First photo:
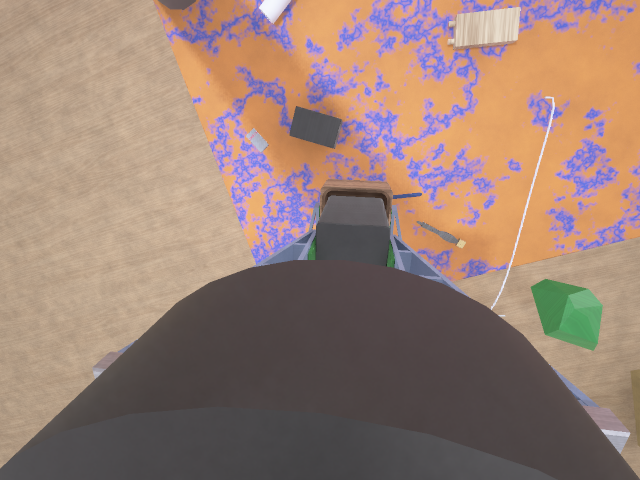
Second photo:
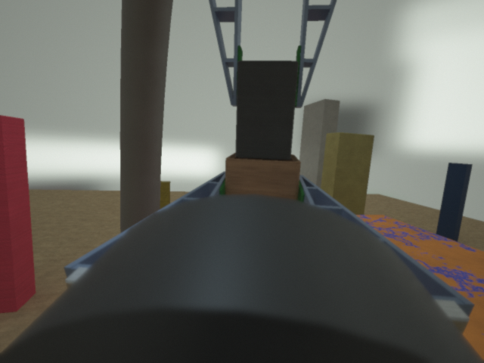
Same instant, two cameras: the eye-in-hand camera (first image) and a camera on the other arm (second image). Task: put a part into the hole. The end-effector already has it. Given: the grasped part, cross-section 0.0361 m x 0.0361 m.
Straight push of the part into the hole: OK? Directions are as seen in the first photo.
Yes. It's lined up and straight, so slide it straight in.
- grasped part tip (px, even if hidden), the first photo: [354, 222]
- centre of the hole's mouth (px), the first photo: [354, 222]
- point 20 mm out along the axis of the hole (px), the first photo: [353, 231]
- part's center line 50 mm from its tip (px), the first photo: [351, 252]
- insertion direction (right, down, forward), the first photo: [0.12, -0.34, 0.93]
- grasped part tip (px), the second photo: [263, 155]
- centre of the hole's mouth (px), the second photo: [263, 156]
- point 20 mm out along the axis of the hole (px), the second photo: [265, 127]
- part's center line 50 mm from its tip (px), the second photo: [267, 81]
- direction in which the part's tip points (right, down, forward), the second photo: [-0.03, 0.97, 0.22]
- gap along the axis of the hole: 0.4 mm
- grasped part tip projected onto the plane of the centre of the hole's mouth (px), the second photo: [263, 156]
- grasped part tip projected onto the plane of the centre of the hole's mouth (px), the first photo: [354, 222]
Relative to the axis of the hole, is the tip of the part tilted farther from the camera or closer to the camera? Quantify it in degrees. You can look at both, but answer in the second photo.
farther, 1°
